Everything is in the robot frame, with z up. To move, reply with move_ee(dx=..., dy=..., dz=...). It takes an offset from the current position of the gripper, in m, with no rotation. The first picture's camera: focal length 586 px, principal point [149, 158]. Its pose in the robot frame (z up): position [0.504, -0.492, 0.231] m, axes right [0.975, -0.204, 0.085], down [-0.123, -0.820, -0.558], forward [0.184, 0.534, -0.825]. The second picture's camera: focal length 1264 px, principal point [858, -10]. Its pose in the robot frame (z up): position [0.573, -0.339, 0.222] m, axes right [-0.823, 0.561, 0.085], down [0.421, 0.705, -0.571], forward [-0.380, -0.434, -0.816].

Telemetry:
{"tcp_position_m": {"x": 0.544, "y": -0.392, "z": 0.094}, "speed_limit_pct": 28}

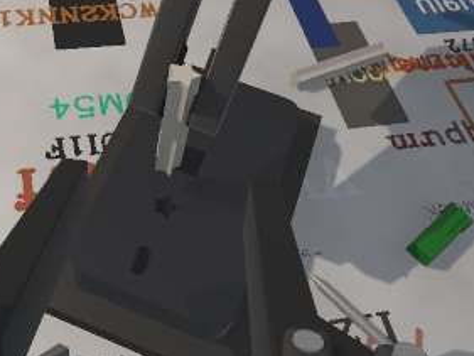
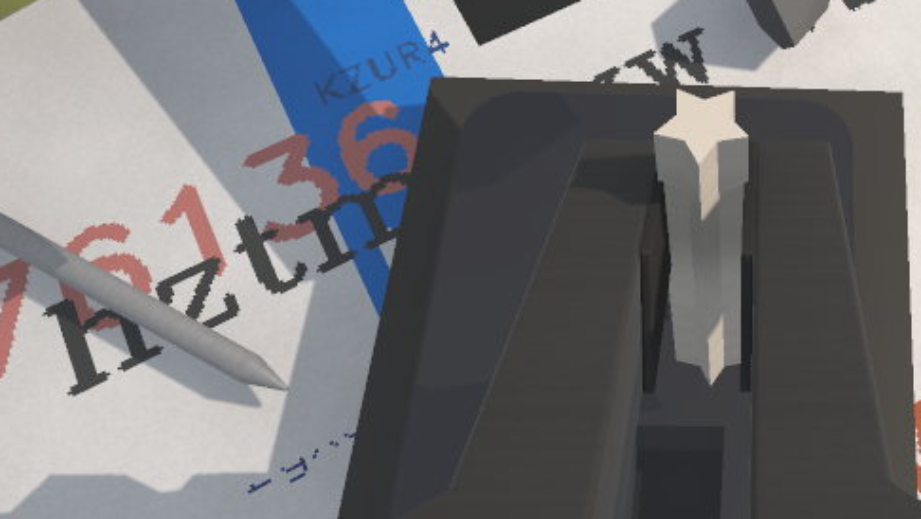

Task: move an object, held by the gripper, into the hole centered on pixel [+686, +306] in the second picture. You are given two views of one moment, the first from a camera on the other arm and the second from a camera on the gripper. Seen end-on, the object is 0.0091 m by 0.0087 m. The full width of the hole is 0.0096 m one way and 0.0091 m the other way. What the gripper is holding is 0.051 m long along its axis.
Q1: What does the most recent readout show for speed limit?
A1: 28%

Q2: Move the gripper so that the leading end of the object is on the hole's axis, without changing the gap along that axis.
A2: move_ee(dx=-0.002, dy=-0.011, dz=0.000)

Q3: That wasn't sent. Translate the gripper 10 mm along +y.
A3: move_ee(dx=0.000, dy=0.010, dz=0.000)
